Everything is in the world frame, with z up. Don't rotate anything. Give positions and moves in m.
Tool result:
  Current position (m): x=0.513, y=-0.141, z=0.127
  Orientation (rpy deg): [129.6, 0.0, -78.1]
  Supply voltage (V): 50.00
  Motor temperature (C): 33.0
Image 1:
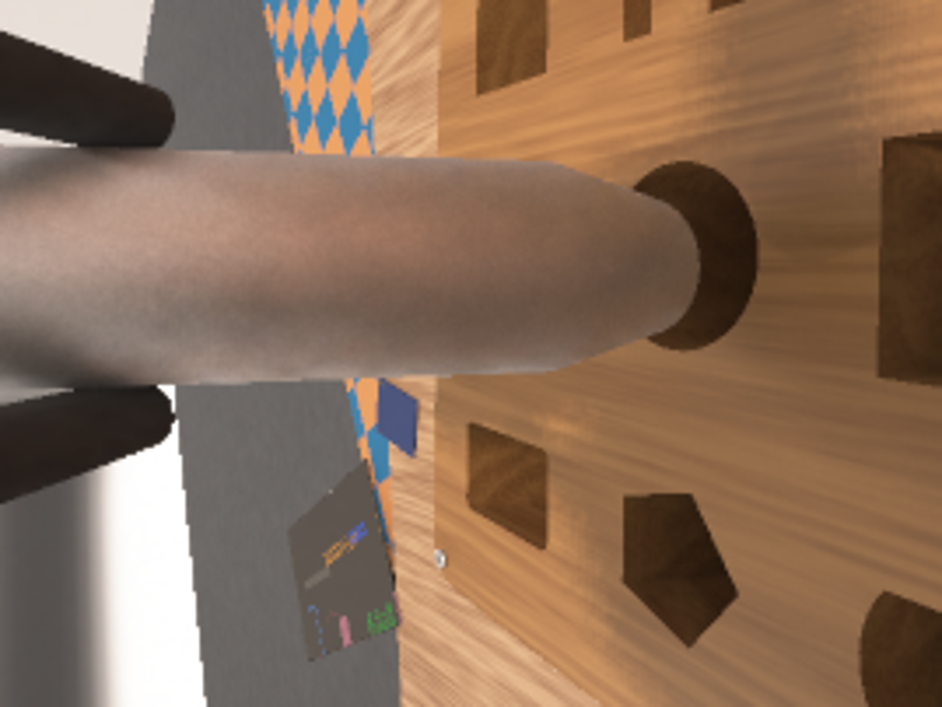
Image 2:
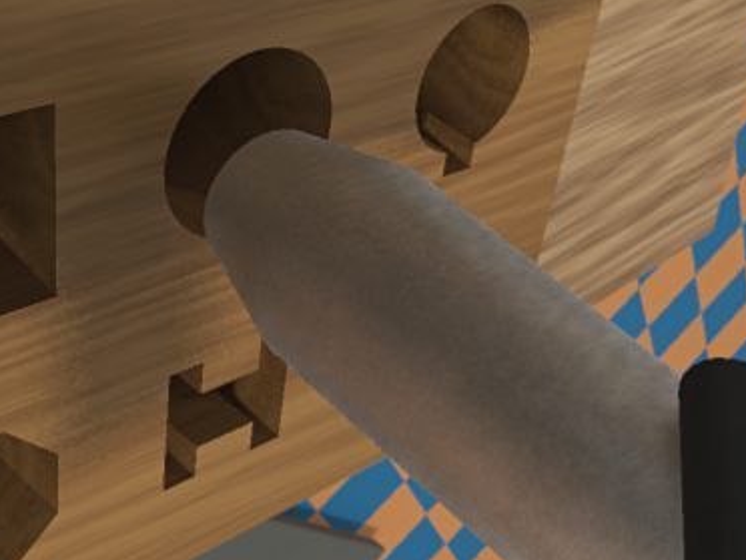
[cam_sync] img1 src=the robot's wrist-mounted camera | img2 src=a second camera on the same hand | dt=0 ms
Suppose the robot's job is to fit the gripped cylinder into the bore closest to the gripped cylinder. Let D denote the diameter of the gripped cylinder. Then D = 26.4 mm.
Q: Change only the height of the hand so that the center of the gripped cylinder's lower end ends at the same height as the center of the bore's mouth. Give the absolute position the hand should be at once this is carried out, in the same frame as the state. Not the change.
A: x=0.513, y=-0.141, z=0.116
